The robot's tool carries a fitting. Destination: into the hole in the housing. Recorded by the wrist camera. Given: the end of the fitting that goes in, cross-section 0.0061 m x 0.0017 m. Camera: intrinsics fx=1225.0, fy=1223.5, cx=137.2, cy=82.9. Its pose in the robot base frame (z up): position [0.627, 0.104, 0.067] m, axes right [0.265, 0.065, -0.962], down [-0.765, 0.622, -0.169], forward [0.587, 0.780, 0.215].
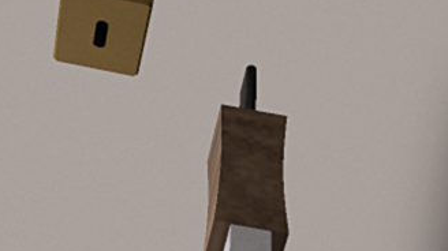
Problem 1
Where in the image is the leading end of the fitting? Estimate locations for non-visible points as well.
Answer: (248, 80)

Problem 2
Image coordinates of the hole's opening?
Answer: (100, 34)

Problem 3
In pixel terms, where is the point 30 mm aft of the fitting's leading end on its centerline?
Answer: (244, 208)

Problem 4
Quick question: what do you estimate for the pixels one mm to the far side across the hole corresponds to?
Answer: 4.3

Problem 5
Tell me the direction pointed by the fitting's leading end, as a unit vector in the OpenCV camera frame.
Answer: [0.09, -0.56, 0.82]

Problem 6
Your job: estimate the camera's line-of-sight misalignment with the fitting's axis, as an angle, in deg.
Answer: 33.9 degrees

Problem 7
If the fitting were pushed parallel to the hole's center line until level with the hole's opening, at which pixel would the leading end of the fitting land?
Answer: (249, 75)

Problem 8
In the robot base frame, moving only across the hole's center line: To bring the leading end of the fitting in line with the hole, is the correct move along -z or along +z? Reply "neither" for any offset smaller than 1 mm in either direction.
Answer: +z

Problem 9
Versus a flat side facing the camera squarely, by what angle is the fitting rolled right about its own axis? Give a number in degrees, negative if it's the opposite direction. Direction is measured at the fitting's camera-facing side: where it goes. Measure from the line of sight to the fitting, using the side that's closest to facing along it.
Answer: 10.2

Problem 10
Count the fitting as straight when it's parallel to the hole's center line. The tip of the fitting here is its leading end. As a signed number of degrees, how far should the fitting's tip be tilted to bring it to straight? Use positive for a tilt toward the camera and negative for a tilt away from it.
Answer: +18.0°

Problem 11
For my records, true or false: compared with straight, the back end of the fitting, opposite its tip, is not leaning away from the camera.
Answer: True

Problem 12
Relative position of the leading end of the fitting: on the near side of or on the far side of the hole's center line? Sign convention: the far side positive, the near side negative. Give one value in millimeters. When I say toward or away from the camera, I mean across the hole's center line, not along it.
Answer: 4

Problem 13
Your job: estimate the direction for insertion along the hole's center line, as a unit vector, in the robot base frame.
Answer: [0.99, 0.00, 0.12]

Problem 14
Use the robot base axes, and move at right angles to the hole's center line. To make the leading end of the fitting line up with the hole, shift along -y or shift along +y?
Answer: -y

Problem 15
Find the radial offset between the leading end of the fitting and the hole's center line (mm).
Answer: 23 mm
